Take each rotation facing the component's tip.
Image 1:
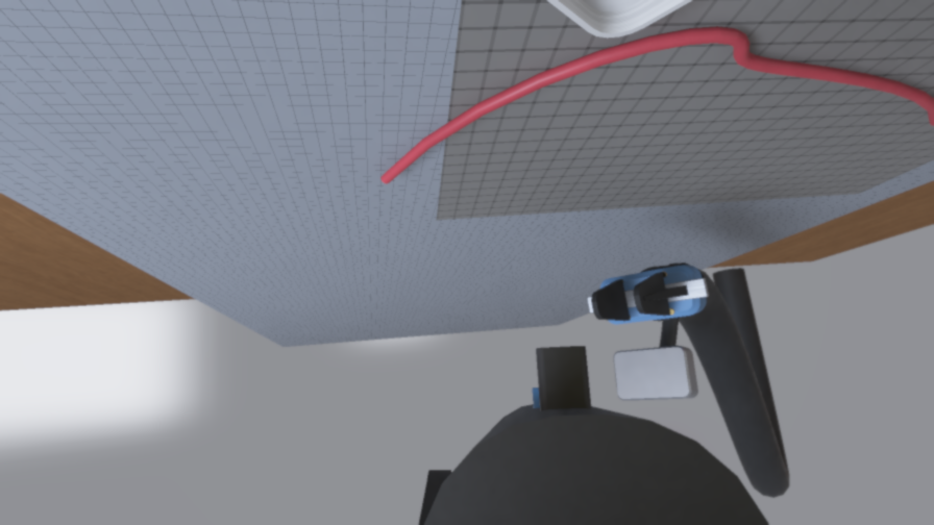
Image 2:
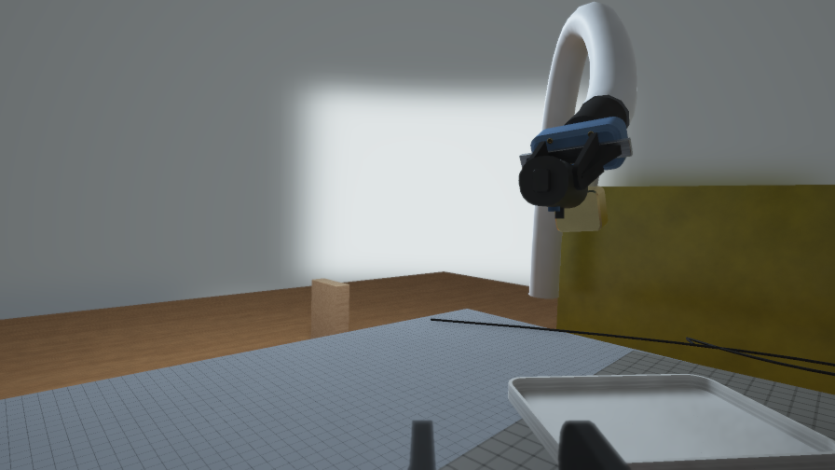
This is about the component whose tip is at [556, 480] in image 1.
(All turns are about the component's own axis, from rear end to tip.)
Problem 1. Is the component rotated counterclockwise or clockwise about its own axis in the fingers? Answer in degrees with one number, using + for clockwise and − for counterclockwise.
+2

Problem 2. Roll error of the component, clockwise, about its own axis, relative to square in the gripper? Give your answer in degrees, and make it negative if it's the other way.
+2
